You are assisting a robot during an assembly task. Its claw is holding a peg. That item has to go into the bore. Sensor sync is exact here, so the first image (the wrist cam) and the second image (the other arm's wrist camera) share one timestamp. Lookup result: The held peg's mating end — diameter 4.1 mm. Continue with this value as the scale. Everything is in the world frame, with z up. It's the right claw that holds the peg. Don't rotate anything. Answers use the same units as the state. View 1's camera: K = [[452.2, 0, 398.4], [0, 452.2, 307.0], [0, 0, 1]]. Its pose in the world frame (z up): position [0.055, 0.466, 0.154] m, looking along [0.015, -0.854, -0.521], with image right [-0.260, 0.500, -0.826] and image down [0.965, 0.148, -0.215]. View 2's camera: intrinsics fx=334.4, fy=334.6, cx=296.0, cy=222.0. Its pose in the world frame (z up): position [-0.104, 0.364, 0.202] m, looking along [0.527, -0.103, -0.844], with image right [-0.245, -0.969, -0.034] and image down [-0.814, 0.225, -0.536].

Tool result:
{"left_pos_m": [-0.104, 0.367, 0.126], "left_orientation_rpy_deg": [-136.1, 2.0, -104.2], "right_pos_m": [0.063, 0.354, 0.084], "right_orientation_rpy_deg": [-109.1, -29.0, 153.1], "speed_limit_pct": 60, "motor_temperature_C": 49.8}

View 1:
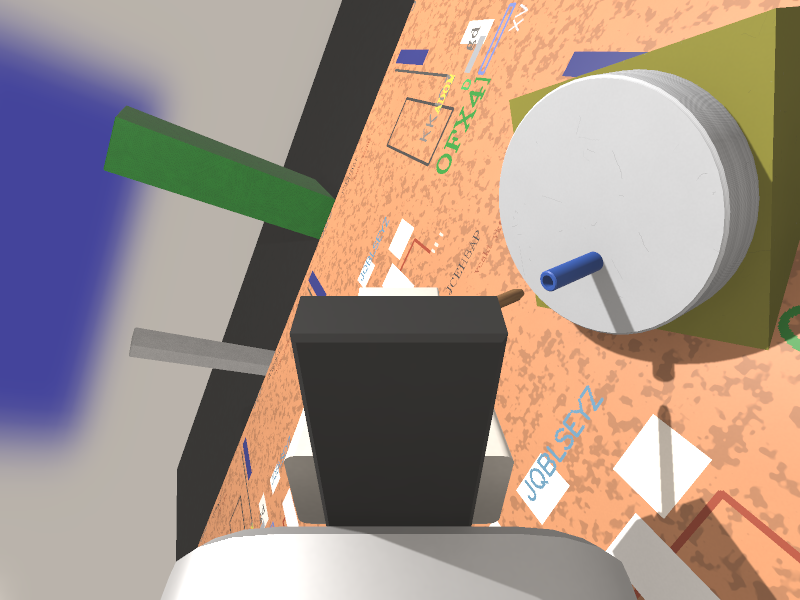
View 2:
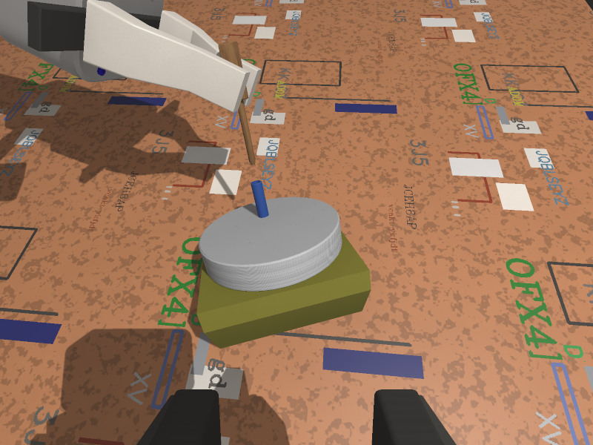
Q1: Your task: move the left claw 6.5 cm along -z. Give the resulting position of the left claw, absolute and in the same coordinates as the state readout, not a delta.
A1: [-0.104, 0.367, 0.061]
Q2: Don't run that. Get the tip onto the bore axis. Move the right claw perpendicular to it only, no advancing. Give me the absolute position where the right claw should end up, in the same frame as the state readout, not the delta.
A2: [0.063, 0.355, 0.084]
